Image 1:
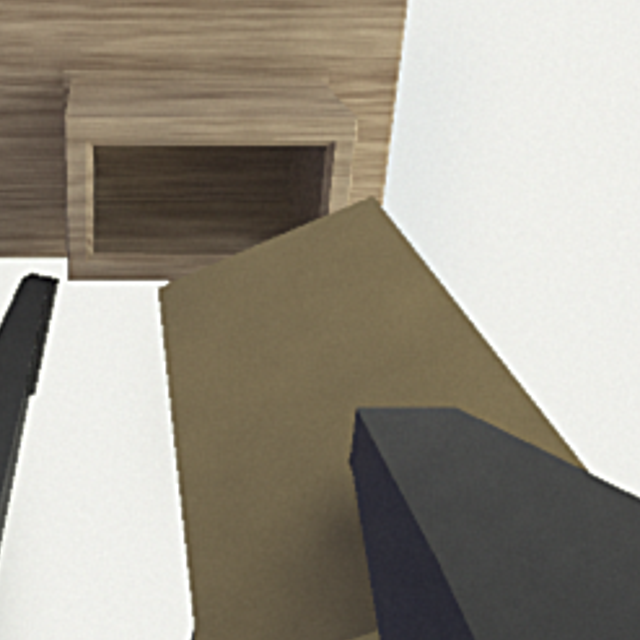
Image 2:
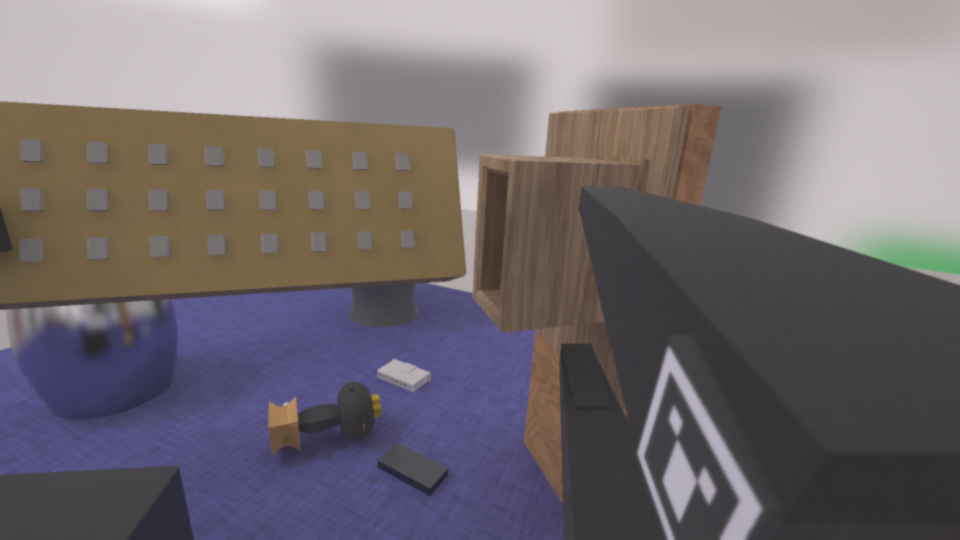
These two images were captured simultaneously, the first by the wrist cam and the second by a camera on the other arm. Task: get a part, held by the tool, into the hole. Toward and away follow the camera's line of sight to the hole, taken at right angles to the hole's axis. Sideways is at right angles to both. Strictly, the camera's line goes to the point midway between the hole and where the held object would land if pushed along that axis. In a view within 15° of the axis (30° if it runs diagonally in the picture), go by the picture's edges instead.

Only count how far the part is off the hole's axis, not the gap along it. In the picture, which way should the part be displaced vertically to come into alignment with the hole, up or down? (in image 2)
Down
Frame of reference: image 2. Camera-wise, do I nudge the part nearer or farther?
farther
